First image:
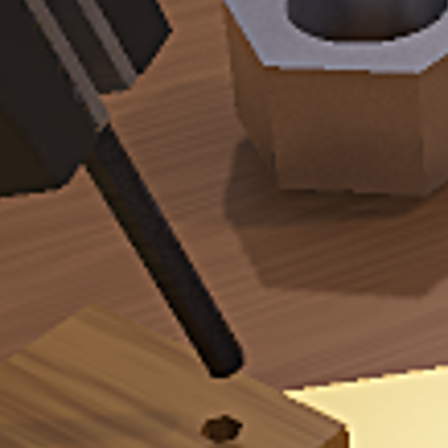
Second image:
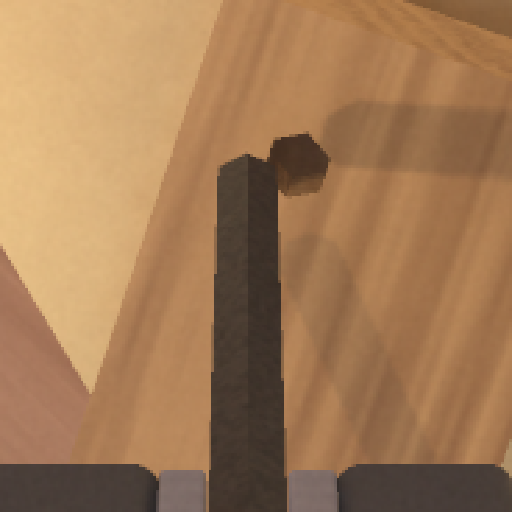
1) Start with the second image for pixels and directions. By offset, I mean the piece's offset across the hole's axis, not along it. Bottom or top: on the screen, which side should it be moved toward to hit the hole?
bottom
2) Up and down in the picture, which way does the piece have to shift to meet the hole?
Down
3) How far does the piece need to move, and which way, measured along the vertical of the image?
1 mm toward the bottom
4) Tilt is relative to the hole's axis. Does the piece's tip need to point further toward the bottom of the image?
Yes
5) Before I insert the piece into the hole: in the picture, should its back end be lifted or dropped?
Lifted
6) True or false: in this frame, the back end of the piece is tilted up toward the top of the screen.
False
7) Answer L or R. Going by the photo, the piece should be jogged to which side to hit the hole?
R
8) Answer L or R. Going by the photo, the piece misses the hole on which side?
L
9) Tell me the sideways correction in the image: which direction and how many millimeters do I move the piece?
Right, 3 mm
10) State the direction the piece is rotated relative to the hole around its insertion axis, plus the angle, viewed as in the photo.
counterclockwise, 17°
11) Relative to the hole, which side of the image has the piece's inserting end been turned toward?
Left
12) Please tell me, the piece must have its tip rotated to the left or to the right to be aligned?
To the right.
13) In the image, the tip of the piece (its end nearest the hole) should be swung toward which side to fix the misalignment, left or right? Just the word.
right
